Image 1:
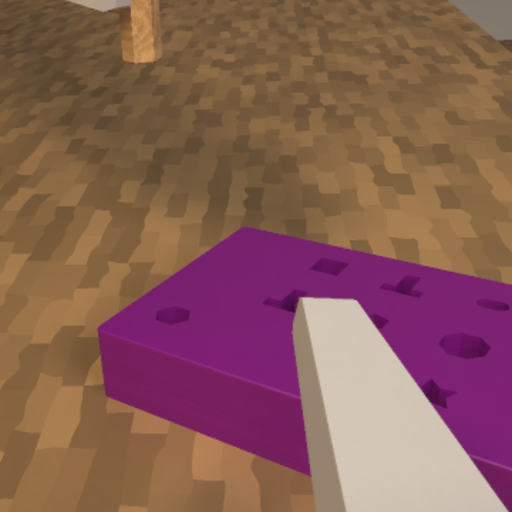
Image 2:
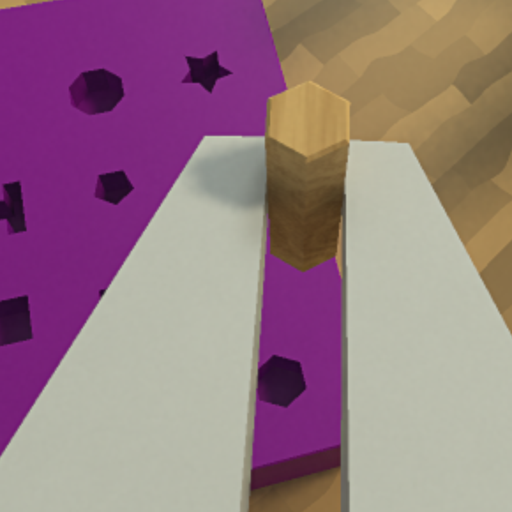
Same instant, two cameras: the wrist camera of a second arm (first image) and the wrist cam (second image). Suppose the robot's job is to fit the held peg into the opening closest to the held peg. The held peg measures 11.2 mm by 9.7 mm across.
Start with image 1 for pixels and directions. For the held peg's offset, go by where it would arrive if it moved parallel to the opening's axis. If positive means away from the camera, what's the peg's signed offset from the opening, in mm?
-1.9 mm
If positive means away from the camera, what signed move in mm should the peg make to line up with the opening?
+1.9 mm
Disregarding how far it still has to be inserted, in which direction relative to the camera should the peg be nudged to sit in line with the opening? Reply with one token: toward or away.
away
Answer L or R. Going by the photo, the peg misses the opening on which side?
L
